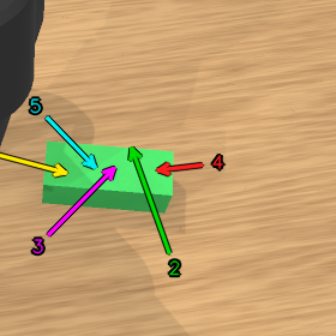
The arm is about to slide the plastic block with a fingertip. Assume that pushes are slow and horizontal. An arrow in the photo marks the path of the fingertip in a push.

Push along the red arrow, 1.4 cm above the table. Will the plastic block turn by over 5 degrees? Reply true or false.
false
